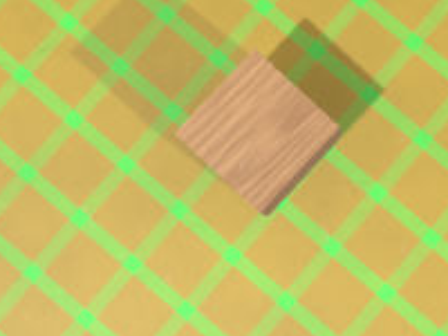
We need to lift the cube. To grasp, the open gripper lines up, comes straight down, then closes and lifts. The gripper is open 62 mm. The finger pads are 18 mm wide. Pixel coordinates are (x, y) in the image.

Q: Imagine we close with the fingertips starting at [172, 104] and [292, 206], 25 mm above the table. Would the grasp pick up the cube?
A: Yes.
